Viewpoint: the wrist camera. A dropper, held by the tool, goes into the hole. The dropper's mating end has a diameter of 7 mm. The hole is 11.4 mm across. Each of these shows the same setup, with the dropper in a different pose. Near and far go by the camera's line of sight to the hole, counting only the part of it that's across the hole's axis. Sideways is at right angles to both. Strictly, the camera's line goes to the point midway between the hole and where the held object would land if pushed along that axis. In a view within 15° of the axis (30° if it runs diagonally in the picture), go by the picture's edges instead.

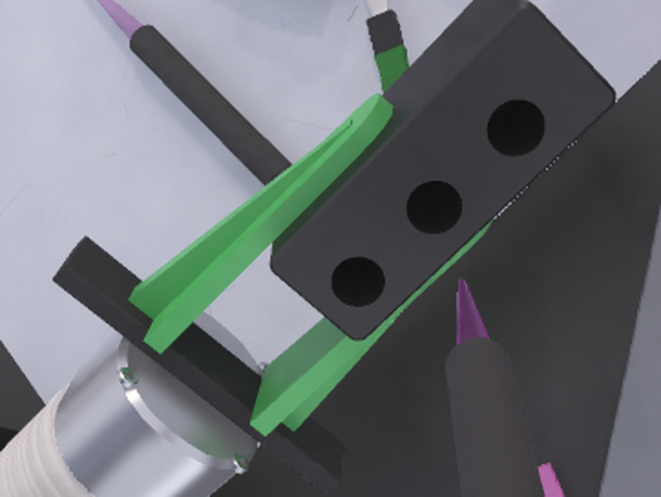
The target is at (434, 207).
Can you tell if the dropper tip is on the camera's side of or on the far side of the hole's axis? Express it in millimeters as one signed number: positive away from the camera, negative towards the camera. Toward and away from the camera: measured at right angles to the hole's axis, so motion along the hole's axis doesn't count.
12.4
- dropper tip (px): (461, 281)
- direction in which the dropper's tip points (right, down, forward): [0.05, -0.43, 0.90]

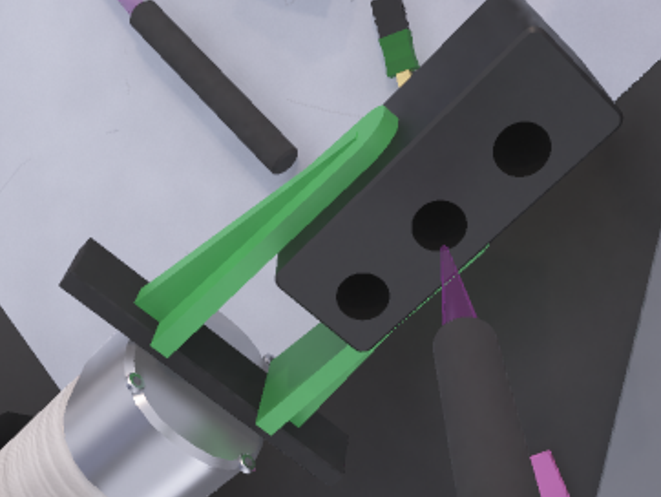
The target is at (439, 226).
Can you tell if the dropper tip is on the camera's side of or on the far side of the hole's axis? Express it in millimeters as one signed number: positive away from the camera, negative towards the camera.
0.0
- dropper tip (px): (444, 248)
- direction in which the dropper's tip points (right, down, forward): [0.01, -0.50, 0.87]

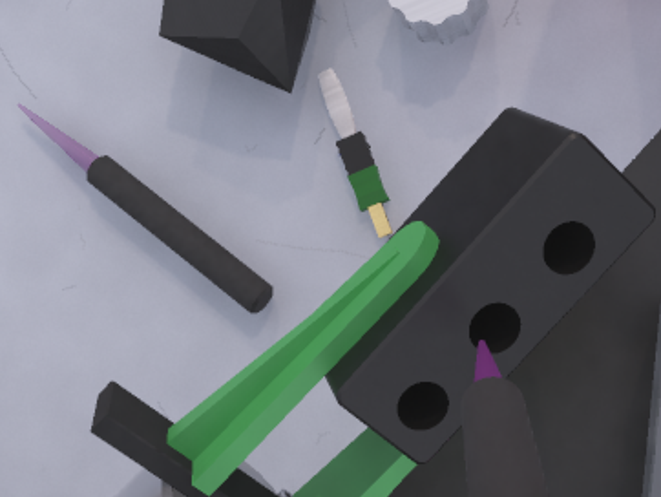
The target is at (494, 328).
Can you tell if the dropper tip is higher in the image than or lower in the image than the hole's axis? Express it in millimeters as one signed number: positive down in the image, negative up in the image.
0.3
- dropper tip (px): (481, 343)
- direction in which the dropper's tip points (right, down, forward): [0.10, -0.28, 0.95]

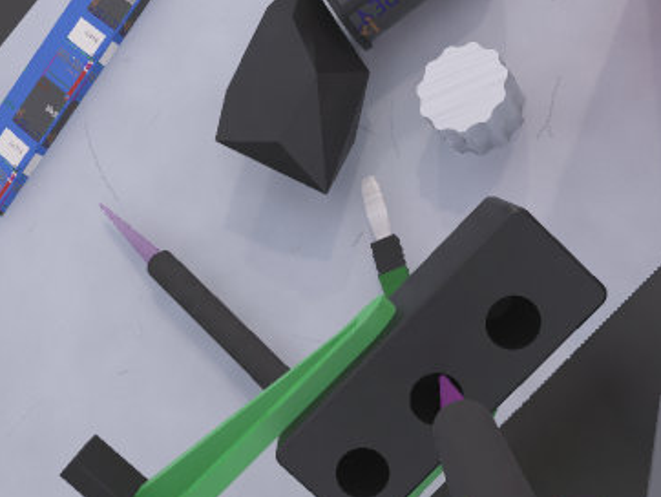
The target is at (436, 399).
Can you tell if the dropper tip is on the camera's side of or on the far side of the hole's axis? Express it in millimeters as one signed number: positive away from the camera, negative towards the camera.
-4.7
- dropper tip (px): (442, 378)
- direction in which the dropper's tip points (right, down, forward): [0.02, -0.19, 0.98]

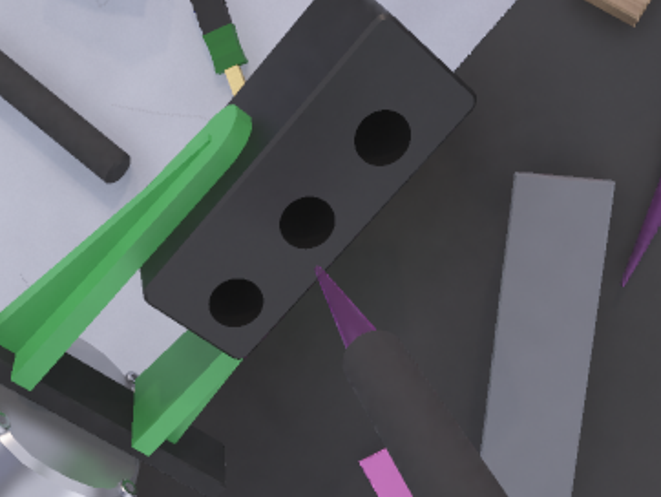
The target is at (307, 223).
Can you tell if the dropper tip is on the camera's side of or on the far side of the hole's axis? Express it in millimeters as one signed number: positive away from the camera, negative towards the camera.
4.9
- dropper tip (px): (317, 269)
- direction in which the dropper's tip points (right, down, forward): [-0.25, -0.45, 0.86]
